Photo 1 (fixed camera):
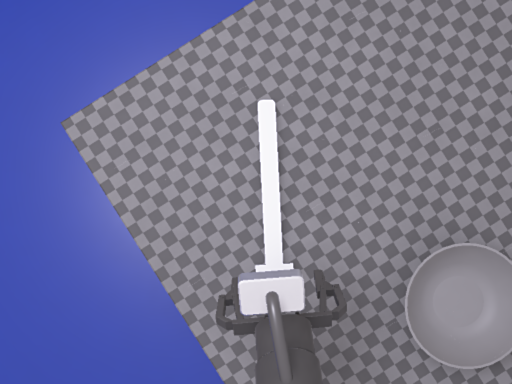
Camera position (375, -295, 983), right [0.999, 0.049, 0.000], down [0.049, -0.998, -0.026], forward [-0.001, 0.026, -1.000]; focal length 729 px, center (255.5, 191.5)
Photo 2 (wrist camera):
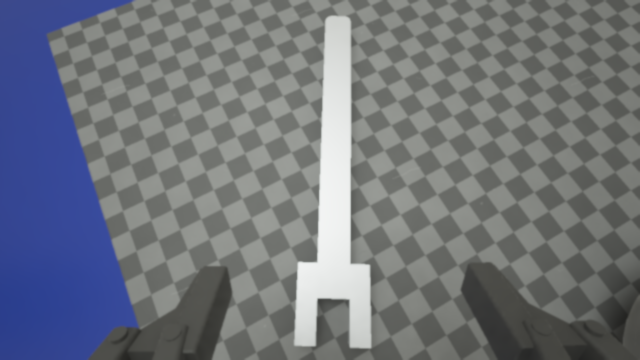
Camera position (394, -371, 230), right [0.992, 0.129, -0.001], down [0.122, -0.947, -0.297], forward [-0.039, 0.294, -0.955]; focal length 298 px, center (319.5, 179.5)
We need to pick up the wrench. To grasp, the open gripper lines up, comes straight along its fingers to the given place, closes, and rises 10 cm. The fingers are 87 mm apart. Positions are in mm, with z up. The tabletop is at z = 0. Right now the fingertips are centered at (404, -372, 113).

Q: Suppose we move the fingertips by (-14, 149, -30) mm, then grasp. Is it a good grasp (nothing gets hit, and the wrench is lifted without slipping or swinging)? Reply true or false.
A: false
